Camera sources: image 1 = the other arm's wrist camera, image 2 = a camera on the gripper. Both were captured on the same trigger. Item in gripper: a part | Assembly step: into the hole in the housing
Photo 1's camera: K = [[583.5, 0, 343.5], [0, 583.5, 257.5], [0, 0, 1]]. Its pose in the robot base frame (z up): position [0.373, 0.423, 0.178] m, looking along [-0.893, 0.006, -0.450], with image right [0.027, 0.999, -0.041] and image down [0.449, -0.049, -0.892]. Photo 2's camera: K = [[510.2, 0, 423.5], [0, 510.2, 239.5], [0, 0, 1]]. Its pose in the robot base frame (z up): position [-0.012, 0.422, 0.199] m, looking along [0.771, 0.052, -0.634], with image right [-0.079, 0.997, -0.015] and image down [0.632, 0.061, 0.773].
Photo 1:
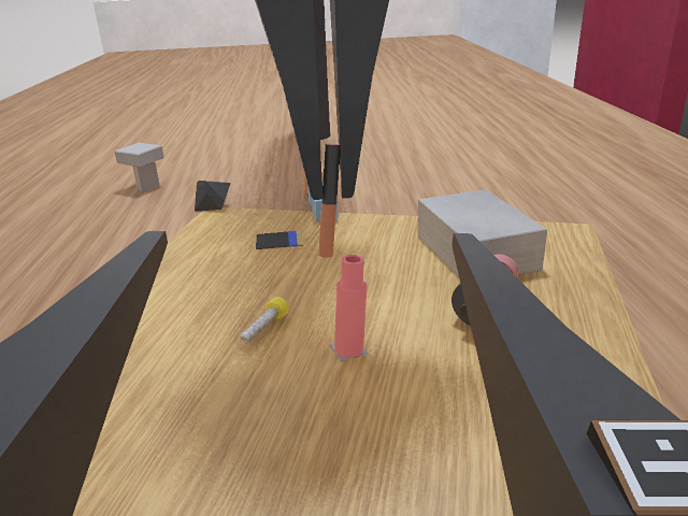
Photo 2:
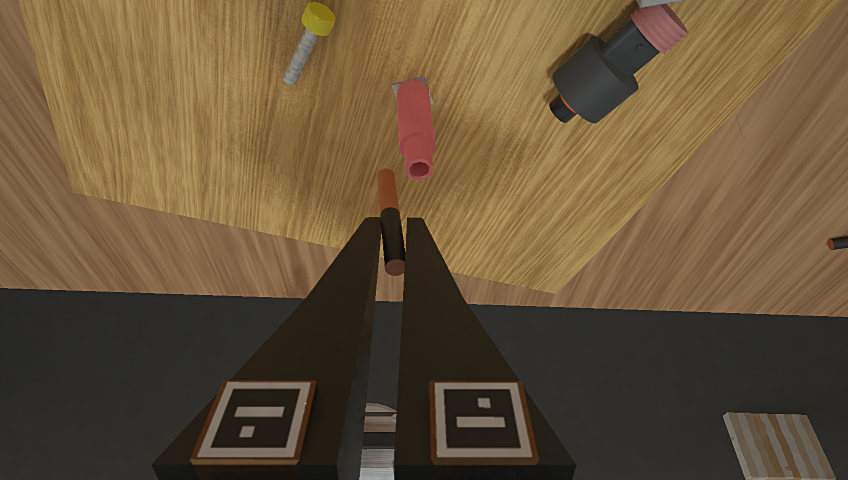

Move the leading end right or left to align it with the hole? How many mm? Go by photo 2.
right, 13.2 mm
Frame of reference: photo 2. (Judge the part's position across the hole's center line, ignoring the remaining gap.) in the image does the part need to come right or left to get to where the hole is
right
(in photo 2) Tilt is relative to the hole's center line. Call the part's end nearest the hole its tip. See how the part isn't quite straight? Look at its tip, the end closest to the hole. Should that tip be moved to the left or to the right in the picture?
Right
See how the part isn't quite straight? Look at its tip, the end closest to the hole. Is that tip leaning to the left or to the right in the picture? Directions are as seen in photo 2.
Left
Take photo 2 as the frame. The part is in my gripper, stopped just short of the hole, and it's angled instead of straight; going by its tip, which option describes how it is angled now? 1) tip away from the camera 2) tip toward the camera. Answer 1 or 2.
1
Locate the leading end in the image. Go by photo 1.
[325, 255]
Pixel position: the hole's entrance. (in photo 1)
[353, 258]
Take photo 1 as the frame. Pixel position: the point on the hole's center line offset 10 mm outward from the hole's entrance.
[353, 239]
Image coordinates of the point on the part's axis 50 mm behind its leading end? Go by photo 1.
[332, 148]
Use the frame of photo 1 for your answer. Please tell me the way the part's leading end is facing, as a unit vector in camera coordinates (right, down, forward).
[-0.07, 0.96, 0.27]
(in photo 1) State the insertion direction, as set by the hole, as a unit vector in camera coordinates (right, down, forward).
[-0.03, 0.91, 0.42]
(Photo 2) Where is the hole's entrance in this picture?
[419, 170]
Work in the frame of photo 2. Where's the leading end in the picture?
[385, 176]
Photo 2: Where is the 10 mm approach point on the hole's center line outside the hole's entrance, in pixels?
[421, 187]
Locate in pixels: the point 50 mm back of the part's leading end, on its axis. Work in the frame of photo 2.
[395, 263]
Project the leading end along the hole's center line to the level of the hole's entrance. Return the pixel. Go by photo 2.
[385, 172]
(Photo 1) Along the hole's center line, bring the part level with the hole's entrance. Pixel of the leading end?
[325, 259]
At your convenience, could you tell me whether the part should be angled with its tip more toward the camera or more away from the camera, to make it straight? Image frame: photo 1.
Away
